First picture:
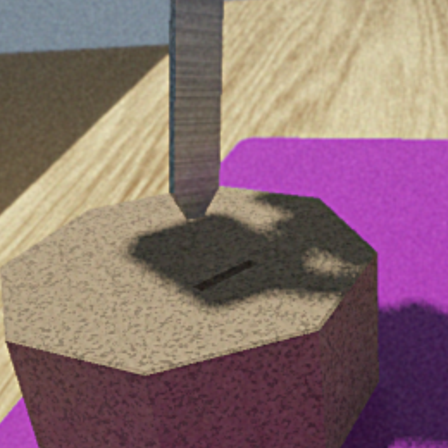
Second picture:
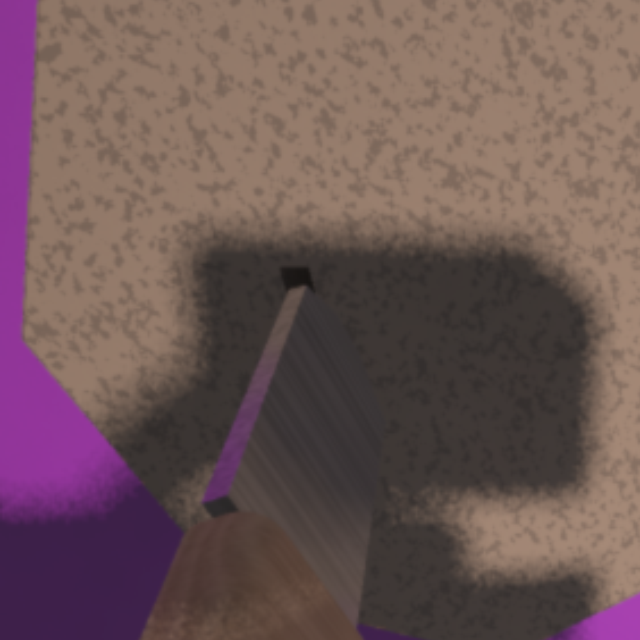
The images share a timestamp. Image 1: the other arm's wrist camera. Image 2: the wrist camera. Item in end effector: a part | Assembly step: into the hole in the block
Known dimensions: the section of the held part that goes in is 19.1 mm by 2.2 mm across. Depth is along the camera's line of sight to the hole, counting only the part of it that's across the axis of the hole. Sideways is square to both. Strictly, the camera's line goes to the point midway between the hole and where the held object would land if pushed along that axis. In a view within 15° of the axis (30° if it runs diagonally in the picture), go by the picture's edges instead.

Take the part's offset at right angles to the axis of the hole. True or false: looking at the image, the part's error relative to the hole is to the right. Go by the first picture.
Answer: False
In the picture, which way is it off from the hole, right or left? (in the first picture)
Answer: left
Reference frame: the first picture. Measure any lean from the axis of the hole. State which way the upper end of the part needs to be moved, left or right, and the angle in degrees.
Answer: Left, 9 degrees
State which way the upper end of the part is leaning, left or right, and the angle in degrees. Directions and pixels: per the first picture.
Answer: Right, 9 degrees
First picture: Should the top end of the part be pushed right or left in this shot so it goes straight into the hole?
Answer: Left.
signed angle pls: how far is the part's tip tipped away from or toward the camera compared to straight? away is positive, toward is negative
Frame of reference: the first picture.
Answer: -14°
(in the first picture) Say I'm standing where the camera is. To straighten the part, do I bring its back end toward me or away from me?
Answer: Toward
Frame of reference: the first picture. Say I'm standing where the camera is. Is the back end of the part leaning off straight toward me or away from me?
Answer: Away
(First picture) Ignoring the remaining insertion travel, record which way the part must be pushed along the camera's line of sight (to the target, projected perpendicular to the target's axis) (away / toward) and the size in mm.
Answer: Toward, 7 mm
